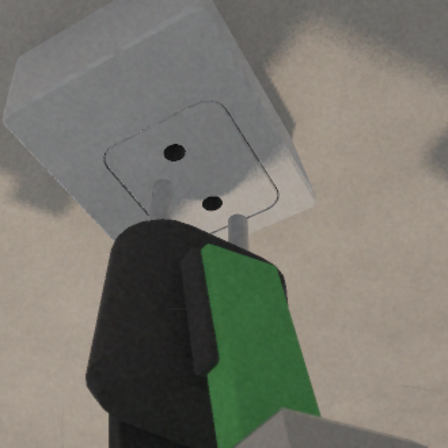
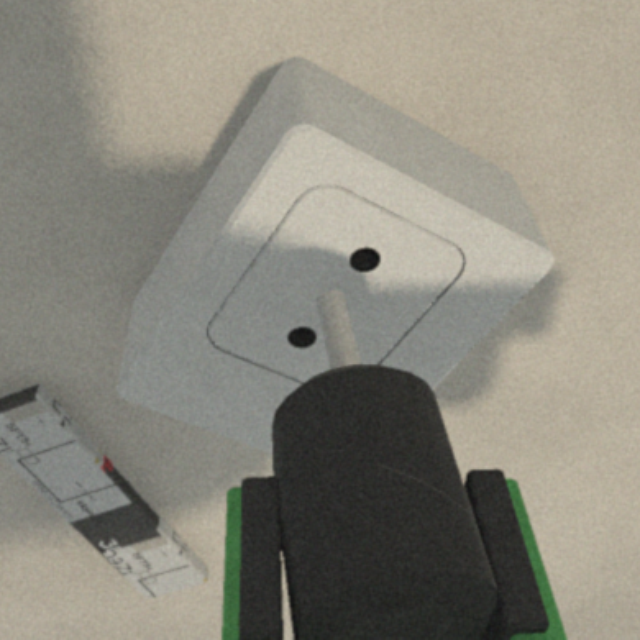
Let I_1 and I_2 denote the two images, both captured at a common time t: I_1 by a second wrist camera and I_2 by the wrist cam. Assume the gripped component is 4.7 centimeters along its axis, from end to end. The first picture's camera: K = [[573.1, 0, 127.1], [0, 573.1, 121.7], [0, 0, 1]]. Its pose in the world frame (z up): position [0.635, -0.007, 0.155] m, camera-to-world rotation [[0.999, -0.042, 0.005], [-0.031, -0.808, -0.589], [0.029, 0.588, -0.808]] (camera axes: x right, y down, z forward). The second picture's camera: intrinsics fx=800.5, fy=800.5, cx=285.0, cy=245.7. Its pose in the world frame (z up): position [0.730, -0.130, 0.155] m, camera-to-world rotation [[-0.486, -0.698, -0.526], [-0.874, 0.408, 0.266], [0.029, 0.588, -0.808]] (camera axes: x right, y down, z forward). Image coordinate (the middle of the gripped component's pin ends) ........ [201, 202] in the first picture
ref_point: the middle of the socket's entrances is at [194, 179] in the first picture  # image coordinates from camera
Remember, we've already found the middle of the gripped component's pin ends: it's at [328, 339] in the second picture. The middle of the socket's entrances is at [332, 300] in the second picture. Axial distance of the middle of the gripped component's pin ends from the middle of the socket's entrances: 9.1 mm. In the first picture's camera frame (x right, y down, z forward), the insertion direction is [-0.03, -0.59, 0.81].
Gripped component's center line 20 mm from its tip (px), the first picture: [197, 275]
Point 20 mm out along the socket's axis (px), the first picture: [205, 243]
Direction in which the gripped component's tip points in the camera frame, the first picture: [0.13, -0.60, 0.78]
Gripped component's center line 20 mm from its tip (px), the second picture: [352, 451]
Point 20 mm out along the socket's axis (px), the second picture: [343, 389]
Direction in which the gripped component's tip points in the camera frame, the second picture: [-0.13, -0.69, 0.72]
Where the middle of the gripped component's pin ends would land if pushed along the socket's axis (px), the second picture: [324, 301]
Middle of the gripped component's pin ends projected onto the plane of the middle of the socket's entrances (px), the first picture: [196, 174]
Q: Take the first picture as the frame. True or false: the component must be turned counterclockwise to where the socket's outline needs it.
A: False
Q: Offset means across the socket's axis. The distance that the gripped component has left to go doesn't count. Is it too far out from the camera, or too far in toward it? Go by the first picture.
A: Too far in toward the camera, 1.2 mm.
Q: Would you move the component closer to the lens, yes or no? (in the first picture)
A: No
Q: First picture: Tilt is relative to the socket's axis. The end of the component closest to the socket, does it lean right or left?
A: It leans right.
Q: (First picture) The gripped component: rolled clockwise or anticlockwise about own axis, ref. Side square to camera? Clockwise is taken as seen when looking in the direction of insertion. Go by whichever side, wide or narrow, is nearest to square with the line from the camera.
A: Clockwise
